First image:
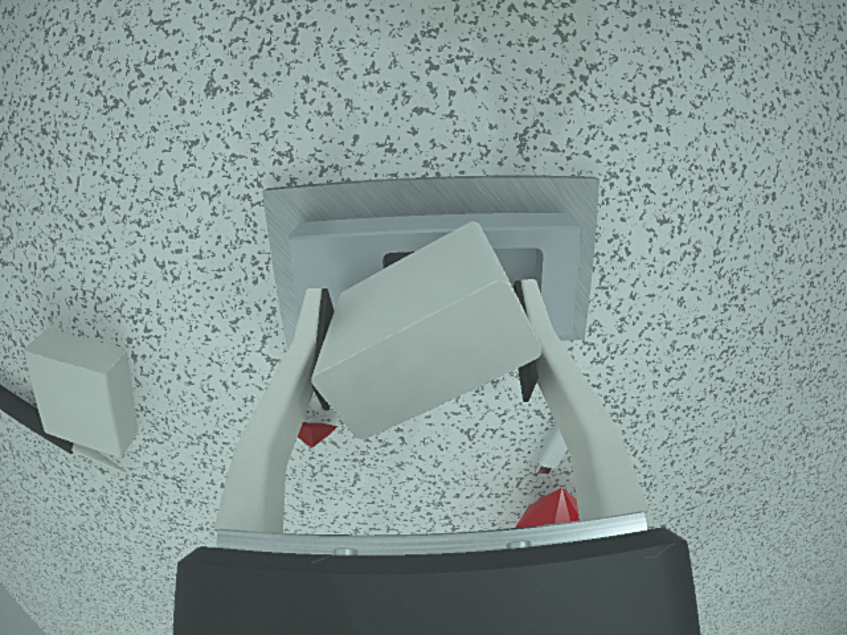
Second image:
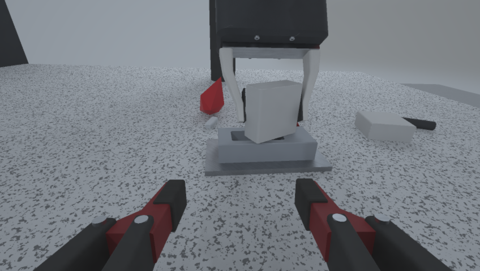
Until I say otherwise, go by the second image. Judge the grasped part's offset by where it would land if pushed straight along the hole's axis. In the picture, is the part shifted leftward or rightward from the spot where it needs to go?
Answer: It's shifted rightward.

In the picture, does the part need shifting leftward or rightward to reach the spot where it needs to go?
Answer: It needs shifting leftward.

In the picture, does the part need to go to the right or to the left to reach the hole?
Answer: It needs to go to the left.

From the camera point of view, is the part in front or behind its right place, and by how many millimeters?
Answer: Behind, 3.0 mm

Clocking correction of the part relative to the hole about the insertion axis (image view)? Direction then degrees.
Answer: CW 27 deg

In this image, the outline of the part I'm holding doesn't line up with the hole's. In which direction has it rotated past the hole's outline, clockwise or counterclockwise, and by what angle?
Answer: Counterclockwise, 27°.

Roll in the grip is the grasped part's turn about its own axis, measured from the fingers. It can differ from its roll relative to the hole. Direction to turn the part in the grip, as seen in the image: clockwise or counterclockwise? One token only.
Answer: clockwise

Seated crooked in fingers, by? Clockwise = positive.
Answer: -27°
